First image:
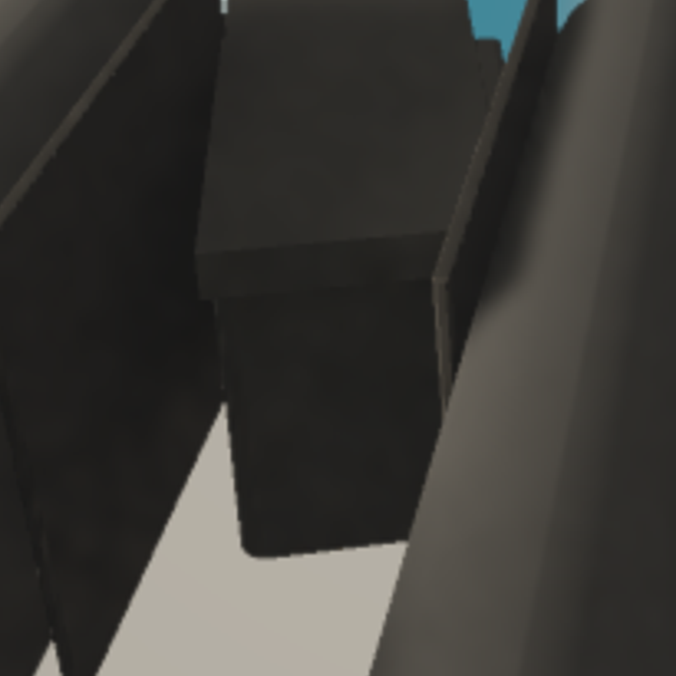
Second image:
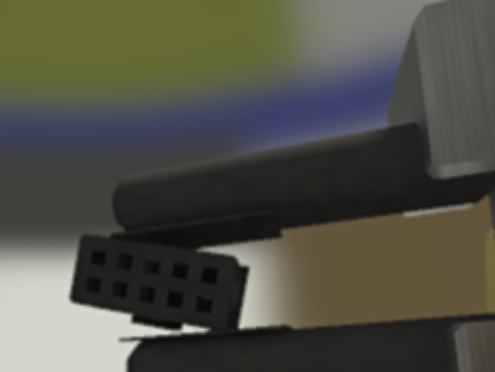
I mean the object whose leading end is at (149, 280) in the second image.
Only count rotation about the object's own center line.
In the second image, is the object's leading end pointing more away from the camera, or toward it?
toward
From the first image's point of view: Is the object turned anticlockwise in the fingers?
yes
